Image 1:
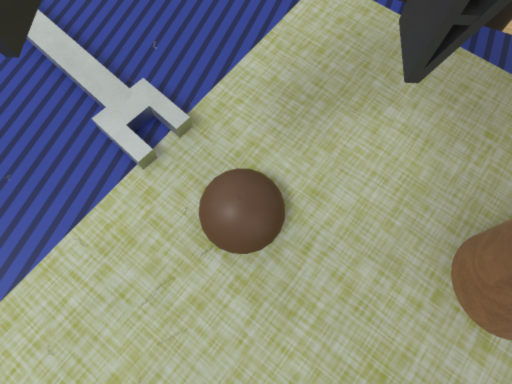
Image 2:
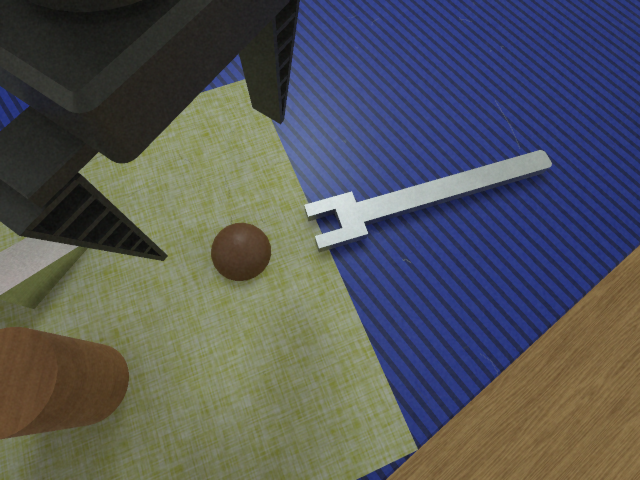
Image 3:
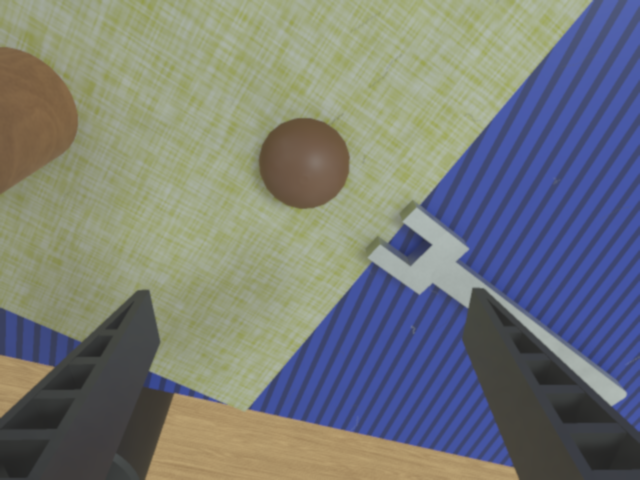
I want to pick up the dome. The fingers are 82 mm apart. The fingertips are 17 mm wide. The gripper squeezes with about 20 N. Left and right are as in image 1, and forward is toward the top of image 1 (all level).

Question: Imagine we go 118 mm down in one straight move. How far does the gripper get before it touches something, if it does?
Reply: About 109 mm
